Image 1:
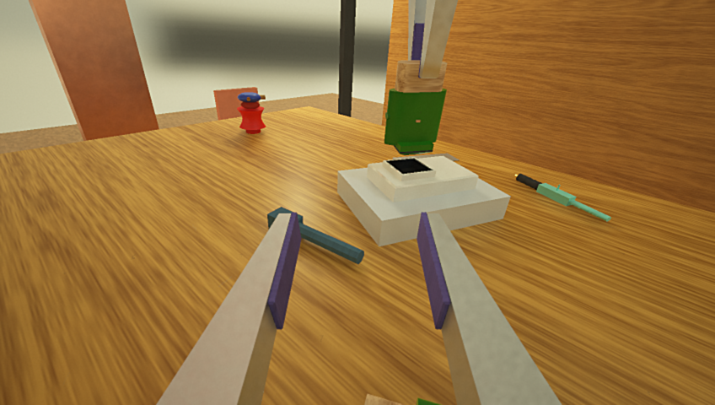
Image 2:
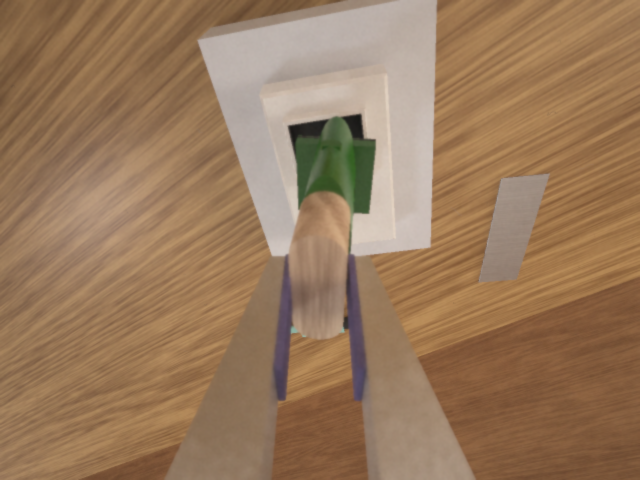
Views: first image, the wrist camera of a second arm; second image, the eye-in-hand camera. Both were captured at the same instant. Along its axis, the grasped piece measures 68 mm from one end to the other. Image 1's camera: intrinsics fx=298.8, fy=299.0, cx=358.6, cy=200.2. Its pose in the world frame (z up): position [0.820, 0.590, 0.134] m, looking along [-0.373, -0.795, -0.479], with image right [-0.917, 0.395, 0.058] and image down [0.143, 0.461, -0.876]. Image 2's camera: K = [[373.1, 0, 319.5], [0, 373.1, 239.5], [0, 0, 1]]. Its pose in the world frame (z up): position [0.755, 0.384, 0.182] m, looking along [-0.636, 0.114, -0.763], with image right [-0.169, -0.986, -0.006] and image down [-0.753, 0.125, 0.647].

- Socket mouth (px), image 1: (408, 165)
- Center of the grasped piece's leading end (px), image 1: (408, 151)
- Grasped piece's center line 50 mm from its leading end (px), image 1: (418, 89)
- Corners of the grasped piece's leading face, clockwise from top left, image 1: (399, 148), (413, 148), (418, 154), (404, 155)
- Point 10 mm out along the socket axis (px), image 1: (410, 154)
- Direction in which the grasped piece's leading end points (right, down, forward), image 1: [-0.05, 0.82, 0.57]
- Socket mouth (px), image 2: (329, 153)
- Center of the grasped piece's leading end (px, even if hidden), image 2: (336, 165)
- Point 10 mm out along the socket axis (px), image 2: (330, 165)
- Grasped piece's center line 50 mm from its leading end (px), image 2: (324, 246)
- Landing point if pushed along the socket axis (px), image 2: (335, 152)
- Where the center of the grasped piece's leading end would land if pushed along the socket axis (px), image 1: (407, 164)

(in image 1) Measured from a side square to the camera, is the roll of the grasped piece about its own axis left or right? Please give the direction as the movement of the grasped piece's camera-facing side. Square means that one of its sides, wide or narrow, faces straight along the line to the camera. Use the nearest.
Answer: Right

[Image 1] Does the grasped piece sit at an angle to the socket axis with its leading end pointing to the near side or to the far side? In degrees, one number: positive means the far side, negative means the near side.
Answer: 6

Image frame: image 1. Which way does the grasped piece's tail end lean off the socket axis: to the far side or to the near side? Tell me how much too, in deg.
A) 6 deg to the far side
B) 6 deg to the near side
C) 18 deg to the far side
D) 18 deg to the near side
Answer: B

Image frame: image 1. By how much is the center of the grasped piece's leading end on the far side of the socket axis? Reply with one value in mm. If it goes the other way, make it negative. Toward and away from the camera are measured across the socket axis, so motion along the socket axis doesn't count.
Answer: 2.0

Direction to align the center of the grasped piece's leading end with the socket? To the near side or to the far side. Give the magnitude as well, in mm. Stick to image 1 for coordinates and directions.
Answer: Near side, 2.0 mm

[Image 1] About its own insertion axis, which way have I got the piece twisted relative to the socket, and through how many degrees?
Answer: Clockwise, through 10 degrees.

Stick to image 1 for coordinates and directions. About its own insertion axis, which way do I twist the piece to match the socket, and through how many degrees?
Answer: Counterclockwise, through 10 degrees.

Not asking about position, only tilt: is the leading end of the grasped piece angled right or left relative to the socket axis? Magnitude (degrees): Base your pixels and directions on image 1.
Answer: 0 deg

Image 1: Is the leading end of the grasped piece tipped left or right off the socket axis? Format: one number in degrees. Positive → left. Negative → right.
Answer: 0

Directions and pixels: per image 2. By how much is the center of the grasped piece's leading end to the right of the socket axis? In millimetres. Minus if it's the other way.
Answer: 2.5
